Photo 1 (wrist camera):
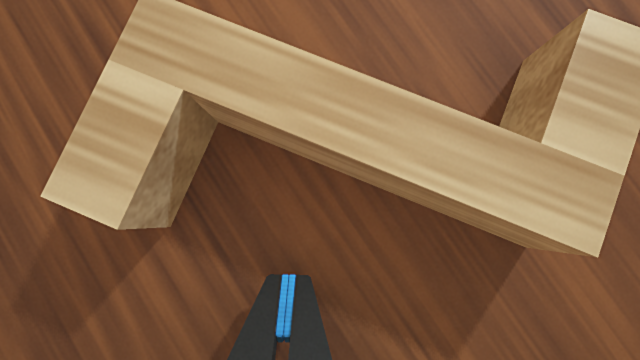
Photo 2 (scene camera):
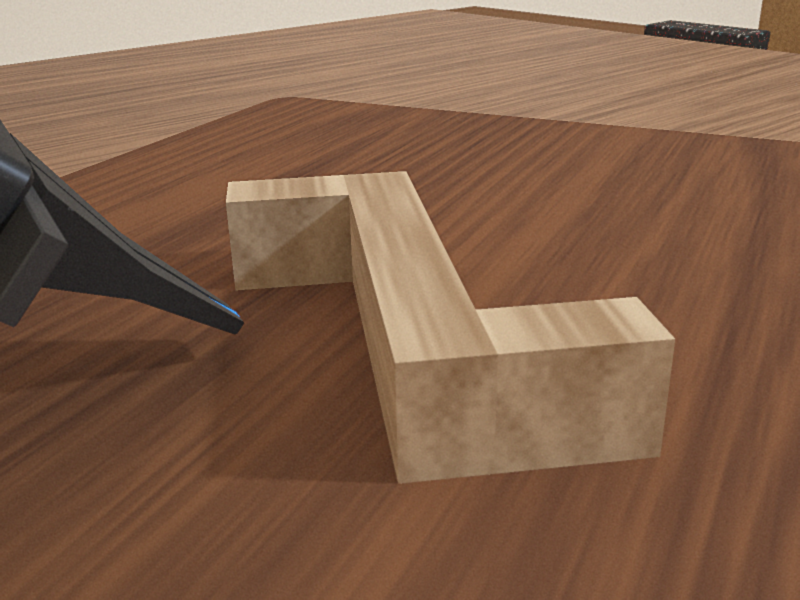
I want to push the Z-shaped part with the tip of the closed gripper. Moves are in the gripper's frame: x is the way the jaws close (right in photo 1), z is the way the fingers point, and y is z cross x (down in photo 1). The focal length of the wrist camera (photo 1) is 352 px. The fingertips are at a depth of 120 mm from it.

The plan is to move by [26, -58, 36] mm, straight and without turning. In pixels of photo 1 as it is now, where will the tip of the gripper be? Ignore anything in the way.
[374, 70]

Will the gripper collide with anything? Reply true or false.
true

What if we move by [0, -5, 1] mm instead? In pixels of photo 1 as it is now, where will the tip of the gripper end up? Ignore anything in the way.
[288, 265]
